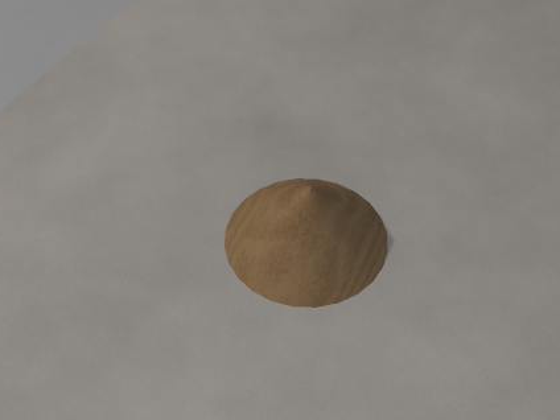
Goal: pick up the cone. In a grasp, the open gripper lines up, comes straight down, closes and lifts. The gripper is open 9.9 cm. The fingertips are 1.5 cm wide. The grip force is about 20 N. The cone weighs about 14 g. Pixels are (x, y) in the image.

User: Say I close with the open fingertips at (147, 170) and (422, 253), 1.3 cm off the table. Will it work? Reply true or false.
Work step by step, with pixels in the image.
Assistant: Way in: clear.
The fingers overlap it by 1.4 cm from their tips.
They meet a corner or a slope.
That's too steep for friction to hold.
Answer: false
